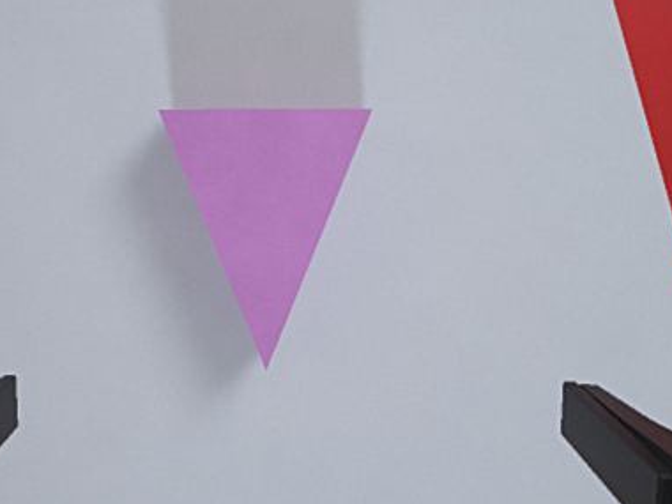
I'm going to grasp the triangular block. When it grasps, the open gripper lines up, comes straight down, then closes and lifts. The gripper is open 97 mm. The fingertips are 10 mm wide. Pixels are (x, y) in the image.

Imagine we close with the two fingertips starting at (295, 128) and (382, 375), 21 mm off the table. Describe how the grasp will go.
A finger hits the triangular block on the way in.
